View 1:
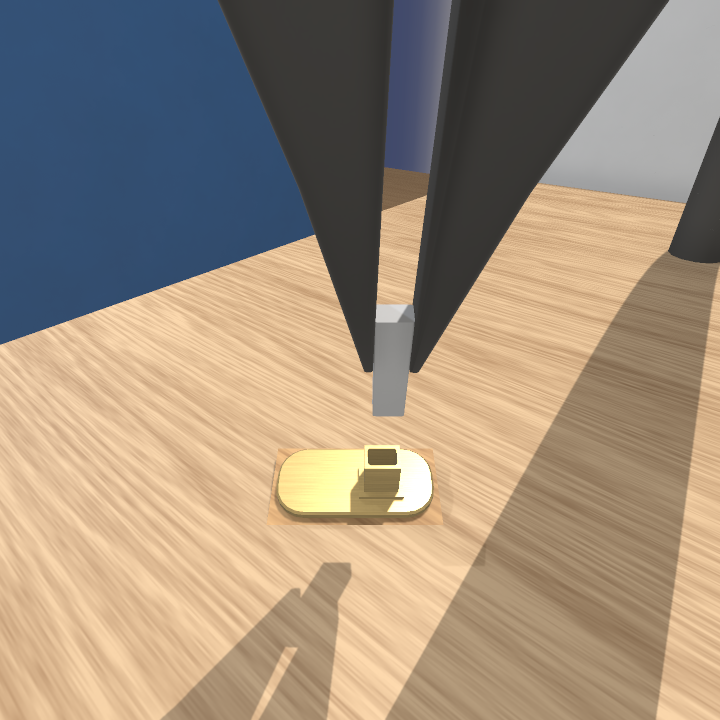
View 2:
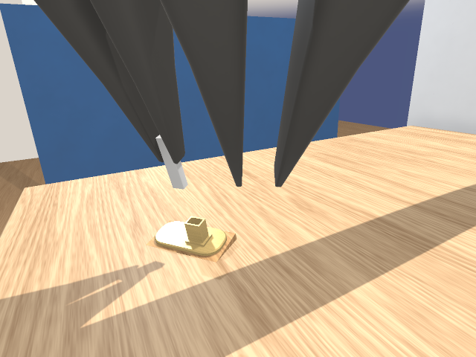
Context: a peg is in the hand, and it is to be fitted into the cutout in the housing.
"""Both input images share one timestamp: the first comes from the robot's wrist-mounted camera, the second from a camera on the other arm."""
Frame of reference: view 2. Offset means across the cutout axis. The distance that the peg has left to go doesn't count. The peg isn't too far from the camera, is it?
No, it isn't.
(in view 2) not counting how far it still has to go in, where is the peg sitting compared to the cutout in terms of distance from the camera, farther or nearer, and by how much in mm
nearer, 5.3 mm
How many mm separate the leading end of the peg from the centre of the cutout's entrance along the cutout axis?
35.7 mm
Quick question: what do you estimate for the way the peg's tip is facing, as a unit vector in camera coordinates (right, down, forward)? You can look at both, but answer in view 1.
[0.01, 0.66, 0.75]
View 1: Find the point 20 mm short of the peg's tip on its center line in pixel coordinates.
(390, 364)
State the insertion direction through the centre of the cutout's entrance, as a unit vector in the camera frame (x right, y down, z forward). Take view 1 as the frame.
[0.00, 0.72, 0.69]
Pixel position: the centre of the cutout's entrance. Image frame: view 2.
(194, 221)
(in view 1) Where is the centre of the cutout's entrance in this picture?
(382, 456)
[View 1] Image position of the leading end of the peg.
(387, 407)
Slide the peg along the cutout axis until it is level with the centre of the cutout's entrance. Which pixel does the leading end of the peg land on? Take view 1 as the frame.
(383, 473)
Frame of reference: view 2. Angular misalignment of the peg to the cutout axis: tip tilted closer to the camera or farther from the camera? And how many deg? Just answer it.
3.6° farther
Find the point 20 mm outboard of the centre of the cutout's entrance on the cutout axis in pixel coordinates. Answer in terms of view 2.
(189, 199)
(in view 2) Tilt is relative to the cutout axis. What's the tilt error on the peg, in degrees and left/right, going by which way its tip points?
3.8° right
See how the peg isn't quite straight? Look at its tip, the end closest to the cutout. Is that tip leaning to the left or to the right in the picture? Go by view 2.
Right
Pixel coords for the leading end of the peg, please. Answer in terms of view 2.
(180, 186)
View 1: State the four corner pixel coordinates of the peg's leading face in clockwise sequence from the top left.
(372, 399), (403, 399), (404, 416), (372, 416)
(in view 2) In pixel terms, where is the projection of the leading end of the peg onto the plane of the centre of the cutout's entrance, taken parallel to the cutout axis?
(190, 226)
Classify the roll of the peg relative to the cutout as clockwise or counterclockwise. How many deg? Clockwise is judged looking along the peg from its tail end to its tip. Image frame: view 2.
0.7° clockwise
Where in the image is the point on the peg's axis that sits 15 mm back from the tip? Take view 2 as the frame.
(174, 168)
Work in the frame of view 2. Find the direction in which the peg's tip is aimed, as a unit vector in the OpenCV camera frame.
[0.16, 0.82, 0.55]
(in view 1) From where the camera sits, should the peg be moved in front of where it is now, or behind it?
behind
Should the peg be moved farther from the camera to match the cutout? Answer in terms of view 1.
Yes
